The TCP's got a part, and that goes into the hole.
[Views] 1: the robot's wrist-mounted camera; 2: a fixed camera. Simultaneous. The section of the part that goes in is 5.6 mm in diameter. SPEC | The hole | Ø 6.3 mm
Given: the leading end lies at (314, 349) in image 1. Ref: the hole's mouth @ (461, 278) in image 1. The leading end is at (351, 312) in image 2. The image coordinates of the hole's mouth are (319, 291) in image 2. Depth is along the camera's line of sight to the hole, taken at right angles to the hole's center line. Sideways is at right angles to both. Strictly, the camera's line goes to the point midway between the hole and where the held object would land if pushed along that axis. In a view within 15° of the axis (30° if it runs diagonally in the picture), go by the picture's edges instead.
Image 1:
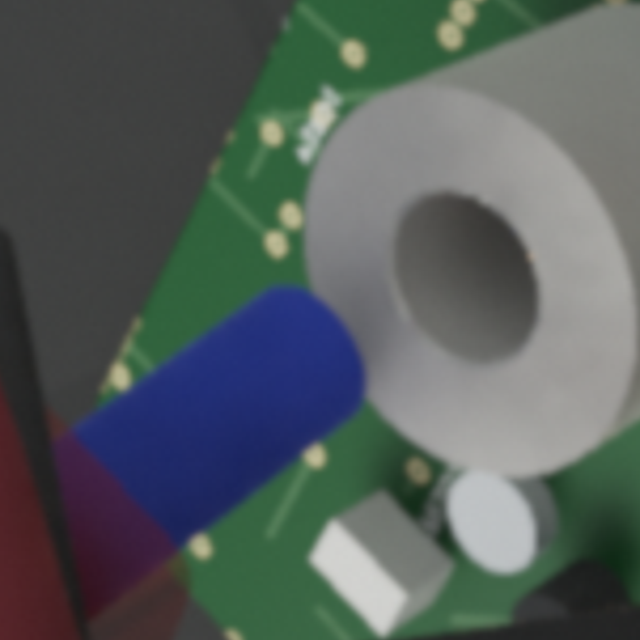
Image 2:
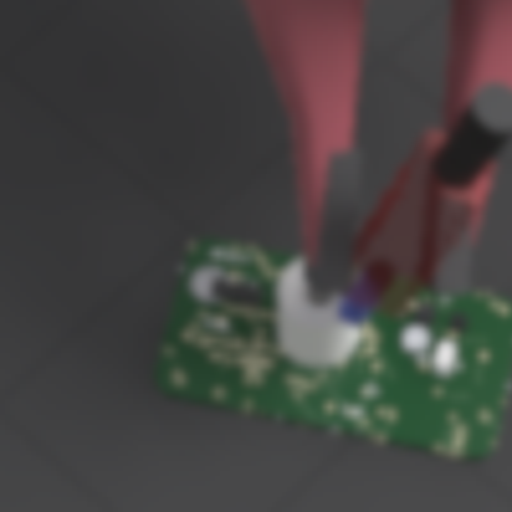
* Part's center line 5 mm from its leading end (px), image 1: (225, 414)
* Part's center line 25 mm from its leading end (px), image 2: (394, 253)
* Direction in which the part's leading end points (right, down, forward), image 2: [-0.27, 0.38, 0.89]
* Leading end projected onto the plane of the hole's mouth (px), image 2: (351, 315)
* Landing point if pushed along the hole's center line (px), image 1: (327, 342)
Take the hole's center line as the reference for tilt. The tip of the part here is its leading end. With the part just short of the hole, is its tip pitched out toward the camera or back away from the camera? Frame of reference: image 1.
Out toward the camera
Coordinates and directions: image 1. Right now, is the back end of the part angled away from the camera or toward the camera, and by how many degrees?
Away from the camera, 14 degrees
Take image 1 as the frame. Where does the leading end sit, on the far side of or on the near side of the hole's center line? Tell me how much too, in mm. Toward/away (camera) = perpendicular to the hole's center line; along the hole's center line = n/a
7.4 mm to the far side
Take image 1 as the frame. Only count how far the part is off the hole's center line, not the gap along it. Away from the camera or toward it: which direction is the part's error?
Away from the camera.
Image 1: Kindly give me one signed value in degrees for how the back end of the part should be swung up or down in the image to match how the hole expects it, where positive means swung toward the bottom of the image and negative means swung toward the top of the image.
-7°
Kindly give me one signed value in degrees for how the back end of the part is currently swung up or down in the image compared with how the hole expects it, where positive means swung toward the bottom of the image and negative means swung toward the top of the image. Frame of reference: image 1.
+7°
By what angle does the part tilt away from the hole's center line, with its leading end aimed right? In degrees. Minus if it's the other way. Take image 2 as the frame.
-16
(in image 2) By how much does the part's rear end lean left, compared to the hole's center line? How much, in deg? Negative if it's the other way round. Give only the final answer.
-16
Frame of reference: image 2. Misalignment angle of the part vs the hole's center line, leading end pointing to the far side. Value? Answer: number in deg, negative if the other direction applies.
3
